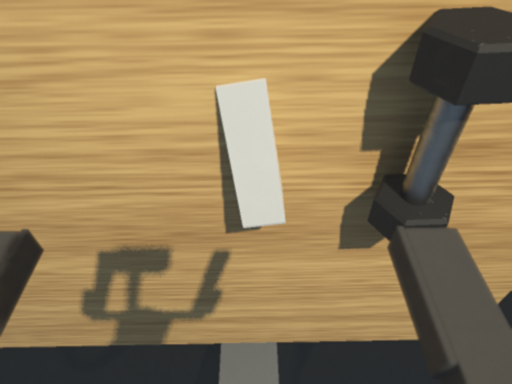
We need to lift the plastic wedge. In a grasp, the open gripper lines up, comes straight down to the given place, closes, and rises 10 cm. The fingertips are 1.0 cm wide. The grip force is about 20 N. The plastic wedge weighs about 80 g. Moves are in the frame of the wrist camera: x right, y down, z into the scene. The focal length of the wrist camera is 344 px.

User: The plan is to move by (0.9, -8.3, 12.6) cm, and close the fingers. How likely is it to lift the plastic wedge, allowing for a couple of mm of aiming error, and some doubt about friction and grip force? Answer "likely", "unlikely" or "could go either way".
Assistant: unlikely

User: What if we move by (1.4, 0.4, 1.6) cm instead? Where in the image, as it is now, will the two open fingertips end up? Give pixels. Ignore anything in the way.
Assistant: (113, 246) and (414, 243)

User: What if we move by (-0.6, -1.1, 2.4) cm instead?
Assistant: (62, 198) and (345, 196)

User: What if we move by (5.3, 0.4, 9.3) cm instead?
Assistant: (242, 222) and (420, 221)

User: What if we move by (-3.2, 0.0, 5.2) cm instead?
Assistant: (39, 222) and (268, 220)

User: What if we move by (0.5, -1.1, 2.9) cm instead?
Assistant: (103, 197) and (374, 196)

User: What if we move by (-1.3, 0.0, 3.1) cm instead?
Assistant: (54, 227) and (321, 225)

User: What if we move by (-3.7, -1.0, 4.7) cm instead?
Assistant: (18, 199) and (256, 198)
